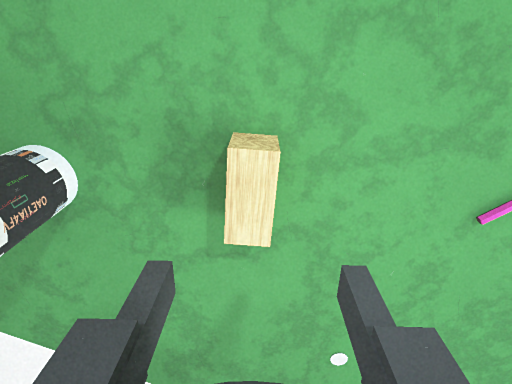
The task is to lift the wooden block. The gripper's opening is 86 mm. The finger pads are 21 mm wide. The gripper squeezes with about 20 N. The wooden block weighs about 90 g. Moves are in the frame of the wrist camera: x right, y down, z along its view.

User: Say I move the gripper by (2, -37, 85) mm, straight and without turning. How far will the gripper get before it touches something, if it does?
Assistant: All the way

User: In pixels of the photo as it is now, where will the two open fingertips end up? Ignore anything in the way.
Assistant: (204, 200) and (312, 203)
